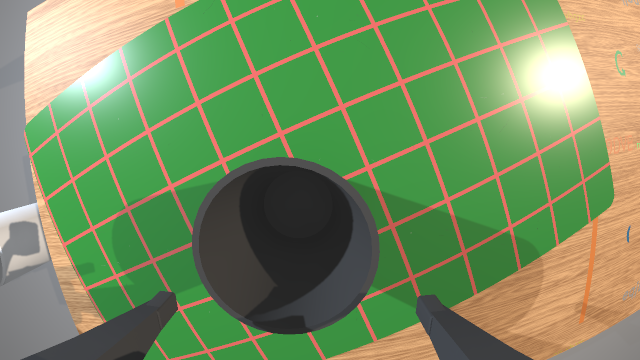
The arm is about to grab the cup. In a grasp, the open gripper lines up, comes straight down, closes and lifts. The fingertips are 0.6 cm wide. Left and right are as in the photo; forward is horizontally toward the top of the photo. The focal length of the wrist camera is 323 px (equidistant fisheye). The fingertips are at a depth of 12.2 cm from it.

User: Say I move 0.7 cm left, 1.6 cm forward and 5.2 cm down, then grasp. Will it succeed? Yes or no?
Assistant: Yes

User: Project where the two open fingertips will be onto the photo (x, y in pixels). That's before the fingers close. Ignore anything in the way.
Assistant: [199, 231] and [380, 232]

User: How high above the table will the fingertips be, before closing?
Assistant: 8.3 cm

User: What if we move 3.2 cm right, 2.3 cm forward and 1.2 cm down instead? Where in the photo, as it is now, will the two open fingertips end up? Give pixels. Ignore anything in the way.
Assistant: [252, 246] and [480, 240]

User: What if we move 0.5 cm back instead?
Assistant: [178, 310] and [414, 314]

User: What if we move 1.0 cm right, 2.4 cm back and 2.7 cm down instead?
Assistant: [222, 319] and [416, 318]

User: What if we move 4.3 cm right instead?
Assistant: [274, 308] and [503, 294]

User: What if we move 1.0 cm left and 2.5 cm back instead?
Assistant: [166, 345] and [386, 354]

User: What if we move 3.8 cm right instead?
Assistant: [263, 307] and [494, 295]
